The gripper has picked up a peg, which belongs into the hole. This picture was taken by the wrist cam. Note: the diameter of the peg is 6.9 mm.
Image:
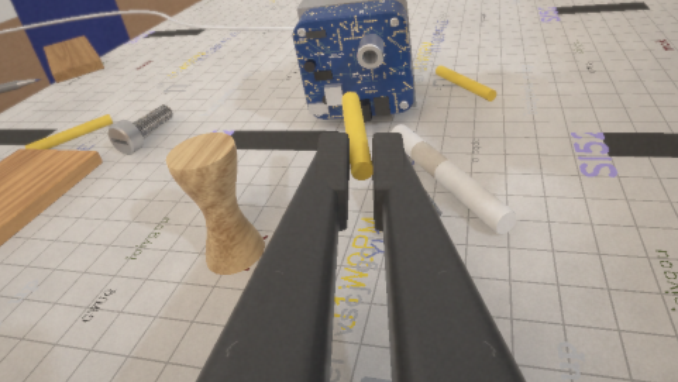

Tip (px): (350, 99)
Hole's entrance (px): (370, 57)
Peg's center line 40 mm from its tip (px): (359, 157)
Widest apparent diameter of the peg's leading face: 18 px
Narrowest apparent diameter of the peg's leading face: 16 px
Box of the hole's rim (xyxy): [362, 49, 377, 64]
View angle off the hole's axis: 23°
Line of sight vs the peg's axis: 27°
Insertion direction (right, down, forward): [0.08, -0.46, 0.88]
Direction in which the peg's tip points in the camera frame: [-0.10, -0.46, 0.89]
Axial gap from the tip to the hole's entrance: 3.91 cm
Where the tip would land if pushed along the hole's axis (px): (358, 61)
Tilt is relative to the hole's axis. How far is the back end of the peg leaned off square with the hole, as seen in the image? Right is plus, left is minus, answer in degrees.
10°
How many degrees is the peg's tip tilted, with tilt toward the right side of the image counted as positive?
-10°
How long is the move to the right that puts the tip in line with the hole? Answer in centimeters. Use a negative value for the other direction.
+0.50
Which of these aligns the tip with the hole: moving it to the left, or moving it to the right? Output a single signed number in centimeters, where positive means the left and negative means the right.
-0.50
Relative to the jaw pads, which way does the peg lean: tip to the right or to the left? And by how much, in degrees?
Left, 5°
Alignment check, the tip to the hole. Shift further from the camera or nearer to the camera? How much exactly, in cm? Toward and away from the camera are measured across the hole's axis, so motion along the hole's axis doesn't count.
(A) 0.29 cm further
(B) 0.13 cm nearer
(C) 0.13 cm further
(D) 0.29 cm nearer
D
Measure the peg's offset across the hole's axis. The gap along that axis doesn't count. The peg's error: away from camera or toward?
Away from the camera.
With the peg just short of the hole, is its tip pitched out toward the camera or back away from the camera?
Back away from the camera
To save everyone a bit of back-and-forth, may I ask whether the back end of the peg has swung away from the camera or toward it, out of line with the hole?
Toward
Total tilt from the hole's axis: 10°
